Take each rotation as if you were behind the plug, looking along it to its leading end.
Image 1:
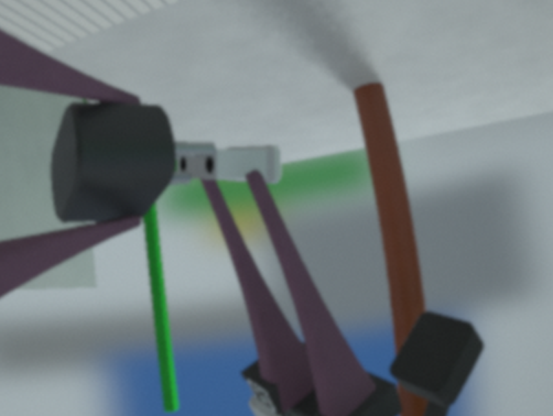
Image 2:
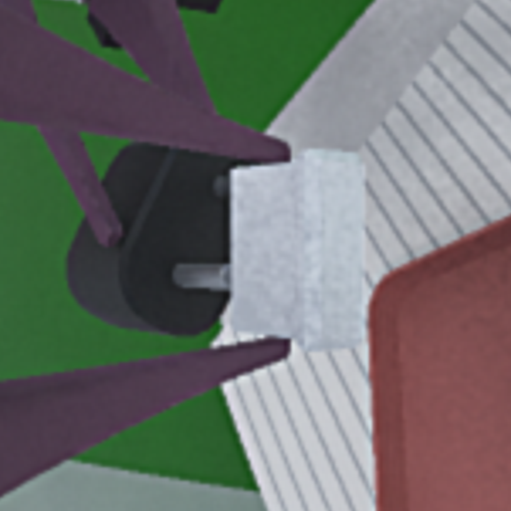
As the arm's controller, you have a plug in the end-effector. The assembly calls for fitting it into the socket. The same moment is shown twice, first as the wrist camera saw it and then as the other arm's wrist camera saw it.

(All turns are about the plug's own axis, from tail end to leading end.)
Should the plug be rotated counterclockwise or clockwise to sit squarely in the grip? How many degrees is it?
Clockwise, 28°
